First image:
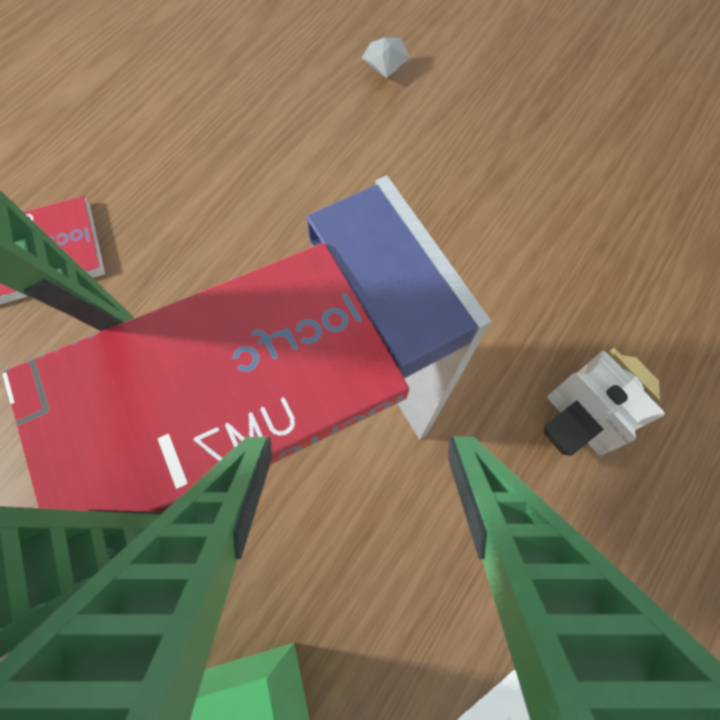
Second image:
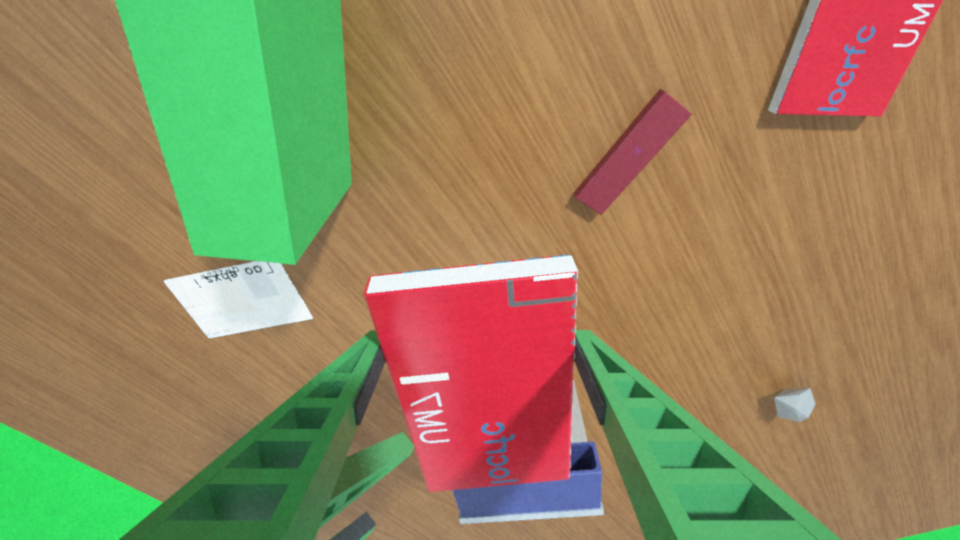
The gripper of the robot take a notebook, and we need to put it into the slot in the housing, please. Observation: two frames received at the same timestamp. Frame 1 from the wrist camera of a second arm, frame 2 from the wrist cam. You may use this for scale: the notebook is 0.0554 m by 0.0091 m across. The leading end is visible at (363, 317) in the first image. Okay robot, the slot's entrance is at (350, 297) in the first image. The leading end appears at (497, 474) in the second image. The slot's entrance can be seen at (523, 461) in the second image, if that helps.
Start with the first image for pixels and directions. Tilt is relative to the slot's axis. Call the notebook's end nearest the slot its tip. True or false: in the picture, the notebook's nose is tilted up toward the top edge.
False

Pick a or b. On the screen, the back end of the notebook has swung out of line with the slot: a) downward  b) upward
b

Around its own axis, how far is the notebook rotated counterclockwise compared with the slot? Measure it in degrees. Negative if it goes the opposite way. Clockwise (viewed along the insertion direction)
3

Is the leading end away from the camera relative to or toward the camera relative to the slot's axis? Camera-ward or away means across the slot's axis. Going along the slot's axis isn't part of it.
toward

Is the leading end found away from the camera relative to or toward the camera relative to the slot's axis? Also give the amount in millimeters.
toward, 9.3 mm

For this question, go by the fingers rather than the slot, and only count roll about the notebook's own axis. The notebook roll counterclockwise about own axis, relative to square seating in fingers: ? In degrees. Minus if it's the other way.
2
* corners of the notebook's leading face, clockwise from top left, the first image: (323, 240), (410, 388), (407, 400), (324, 257)
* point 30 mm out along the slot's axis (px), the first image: (265, 339)
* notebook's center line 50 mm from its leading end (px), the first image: (206, 386)
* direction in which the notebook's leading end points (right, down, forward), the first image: [0.89, -0.41, 0.21]
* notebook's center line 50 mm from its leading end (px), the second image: (486, 392)
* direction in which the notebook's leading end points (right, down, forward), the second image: [0.10, 0.82, 0.57]
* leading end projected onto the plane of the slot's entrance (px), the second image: (498, 476)
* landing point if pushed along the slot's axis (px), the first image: (367, 315)
